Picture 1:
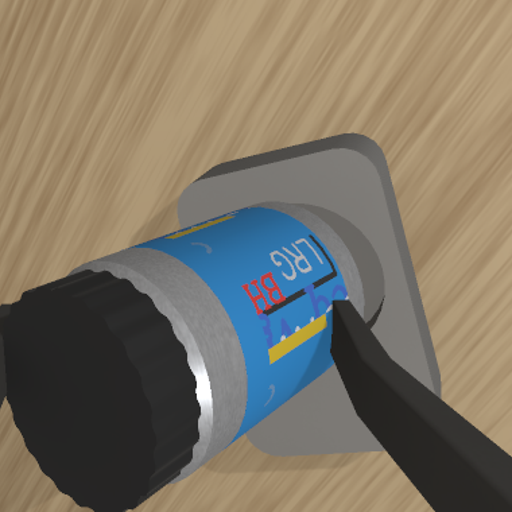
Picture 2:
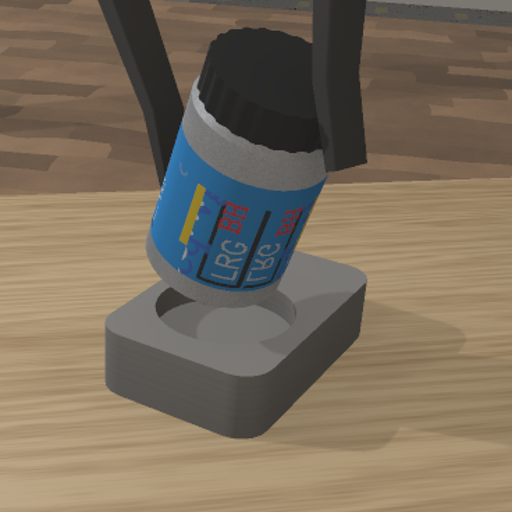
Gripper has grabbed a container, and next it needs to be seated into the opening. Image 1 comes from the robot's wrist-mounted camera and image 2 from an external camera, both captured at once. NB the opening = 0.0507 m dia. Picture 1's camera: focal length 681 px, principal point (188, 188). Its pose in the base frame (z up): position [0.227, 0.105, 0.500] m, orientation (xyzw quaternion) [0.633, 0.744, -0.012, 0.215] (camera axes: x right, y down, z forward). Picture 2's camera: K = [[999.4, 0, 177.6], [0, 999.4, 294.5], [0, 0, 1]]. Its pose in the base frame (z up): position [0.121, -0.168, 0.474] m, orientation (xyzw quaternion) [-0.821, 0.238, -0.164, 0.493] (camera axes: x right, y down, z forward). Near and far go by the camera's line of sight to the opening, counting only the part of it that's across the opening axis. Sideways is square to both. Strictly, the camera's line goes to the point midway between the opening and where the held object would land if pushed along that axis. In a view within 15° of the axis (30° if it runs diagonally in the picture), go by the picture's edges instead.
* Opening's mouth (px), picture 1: (299, 282)
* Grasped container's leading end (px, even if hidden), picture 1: (287, 285)
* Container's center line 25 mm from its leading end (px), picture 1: (232, 314)
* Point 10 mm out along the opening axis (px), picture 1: (293, 295)
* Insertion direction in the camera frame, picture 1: [0.33, -0.26, 0.91]
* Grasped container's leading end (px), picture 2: (212, 260)
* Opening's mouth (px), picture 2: (225, 308)
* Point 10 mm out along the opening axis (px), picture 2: (227, 283)
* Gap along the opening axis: 20.9 mm
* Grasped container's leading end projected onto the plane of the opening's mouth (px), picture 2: (209, 314)
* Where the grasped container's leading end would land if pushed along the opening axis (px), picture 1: (301, 258)
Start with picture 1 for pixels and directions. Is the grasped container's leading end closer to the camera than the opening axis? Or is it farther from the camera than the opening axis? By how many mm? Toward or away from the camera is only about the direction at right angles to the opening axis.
7.2 mm closer
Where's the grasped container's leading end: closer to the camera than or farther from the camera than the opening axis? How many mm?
7.2 mm closer
